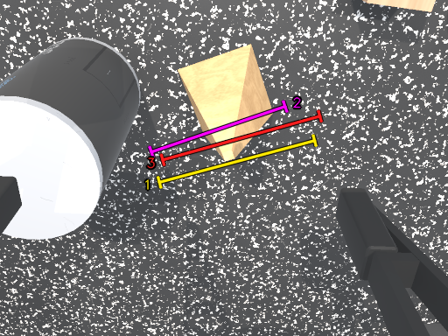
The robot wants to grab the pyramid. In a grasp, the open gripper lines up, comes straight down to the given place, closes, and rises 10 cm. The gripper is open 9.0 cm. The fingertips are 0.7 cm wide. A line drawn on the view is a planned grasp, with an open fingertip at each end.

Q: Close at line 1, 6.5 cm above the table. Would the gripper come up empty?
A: Yes.
